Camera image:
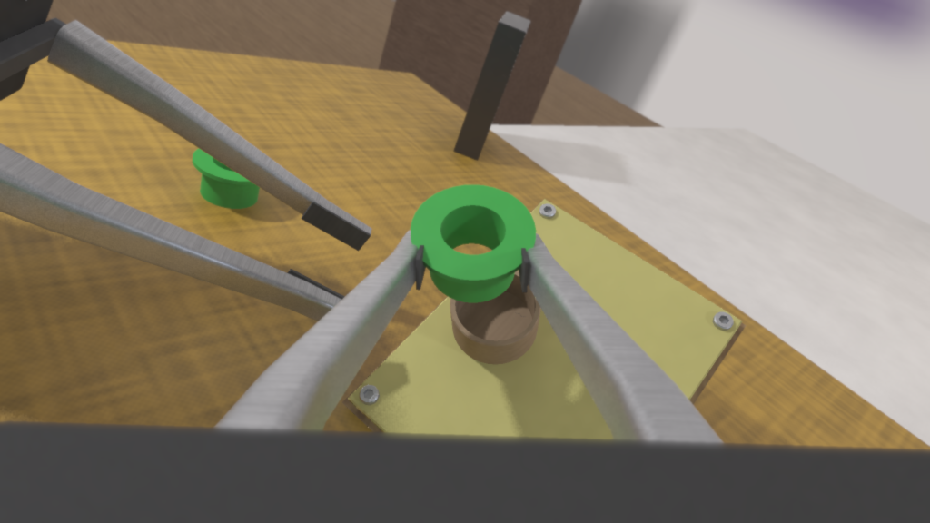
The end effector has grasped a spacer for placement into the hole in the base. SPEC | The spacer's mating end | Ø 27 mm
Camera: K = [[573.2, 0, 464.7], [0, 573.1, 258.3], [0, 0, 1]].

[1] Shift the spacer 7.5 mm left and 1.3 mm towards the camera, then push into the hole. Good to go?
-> Not yet. That move goes the wrong way. Tilt the spacer's tail end 2° left and 5° towards the camera, pivoting on its leading end. Shift the spacer 7.5 mm right and 1.3 mm towards the camera. Then guide it straight in.
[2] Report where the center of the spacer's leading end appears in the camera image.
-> (472, 267)
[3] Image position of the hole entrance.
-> (495, 303)
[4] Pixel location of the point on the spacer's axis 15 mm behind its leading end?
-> (472, 236)
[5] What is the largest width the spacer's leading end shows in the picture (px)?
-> 86 px
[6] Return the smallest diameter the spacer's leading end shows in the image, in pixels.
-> 68 px
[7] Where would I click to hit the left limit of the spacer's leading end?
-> (429, 266)
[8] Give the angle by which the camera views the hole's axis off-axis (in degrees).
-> 28°
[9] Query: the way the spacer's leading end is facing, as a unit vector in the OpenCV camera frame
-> [-0.01, 0.61, 0.79]
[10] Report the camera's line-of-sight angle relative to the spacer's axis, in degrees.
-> 37°
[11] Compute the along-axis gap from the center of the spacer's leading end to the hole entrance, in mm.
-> 22.2 mm
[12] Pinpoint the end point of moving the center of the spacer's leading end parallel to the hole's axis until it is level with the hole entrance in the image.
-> (473, 300)
